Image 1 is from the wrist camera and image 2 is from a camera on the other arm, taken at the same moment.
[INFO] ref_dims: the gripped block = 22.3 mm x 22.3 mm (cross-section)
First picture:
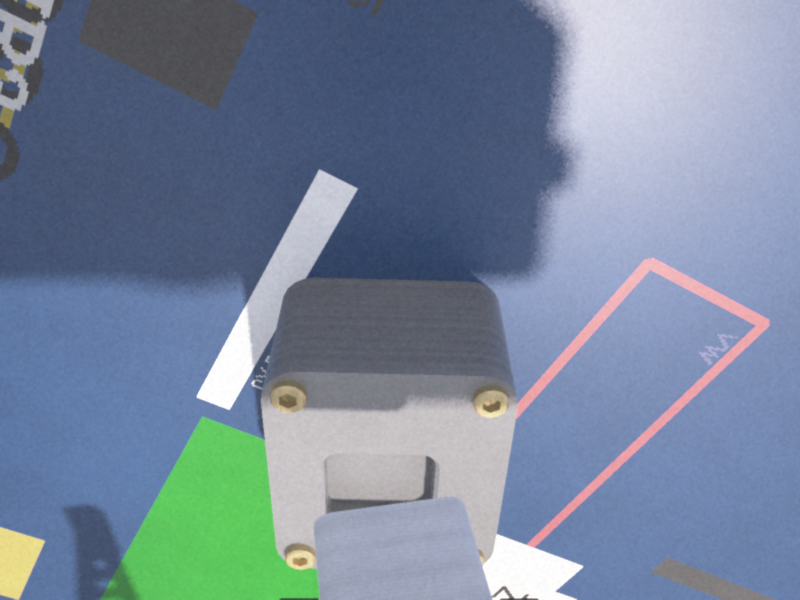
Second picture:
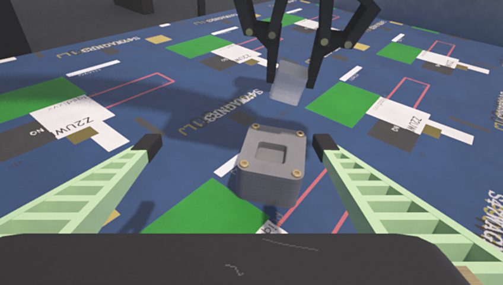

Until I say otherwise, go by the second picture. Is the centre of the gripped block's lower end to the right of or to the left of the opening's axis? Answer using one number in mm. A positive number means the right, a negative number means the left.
2.8
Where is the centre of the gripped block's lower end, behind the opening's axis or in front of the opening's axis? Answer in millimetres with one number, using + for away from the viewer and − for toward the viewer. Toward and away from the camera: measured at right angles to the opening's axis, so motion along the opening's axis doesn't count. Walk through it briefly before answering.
The second picture: leading end at [284, 95], opening at [271, 151]
The first picture: leading end at [390, 552], opening at [379, 494]
Let g be the gap along the axis, d the offset away from the second picture's camera, and s the offset to the right in the second picture
s ≈ 2.8 mm
In the second picture it looks 45.0 mm out along the axis: 0.77 g + 0.64 d - 0.01 s = 45.0
In the first picture it looks 8.5 mm out along the axis: 0.77 g - 0.64 d - 0.02 s = 8.5
Solving: g = 34.8 mm, d = 28.5 mm
=> 28.5
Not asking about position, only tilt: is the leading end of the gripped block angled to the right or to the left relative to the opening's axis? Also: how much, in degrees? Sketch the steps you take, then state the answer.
Leading end at [284, 95]
20 mm back along its center line: [292, 72]
If it were straight, that would be at [288, 71]
The difference has a component of 4.5 px to the right
At about 1.36 px/mm, that's 4.5 / 1.36 = 3.3 mm
Its rear end leans asin(3.3 / 20) = 9° that way, so its leading end points to the left
=> 9° left
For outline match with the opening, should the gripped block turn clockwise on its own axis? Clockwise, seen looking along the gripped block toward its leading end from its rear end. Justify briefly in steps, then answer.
Across its leading end, its midline runs from [270, 91] to [297, 99]
Matched to the opening, that would run from [270, 90] to [297, 99]
So it's rolled about 2° anticlockwise
=> yes
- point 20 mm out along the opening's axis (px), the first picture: [376, 577]
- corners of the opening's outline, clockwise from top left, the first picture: [322, 455], [436, 458], [430, 530], [325, 528]
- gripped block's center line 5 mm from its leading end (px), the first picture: [395, 581]
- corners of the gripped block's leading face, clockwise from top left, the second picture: [271, 84], [298, 92], [297, 106], [268, 97]
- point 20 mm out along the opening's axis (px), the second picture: [274, 130]
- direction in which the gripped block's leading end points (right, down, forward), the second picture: [-0.24, 0.75, 0.62]
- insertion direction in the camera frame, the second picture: [-0.08, 0.78, 0.62]
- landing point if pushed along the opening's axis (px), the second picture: [278, 131]
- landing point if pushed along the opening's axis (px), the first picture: [392, 395]
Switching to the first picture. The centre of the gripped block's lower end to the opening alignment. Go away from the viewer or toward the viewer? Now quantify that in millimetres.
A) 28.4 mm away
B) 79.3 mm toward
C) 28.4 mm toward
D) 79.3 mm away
A
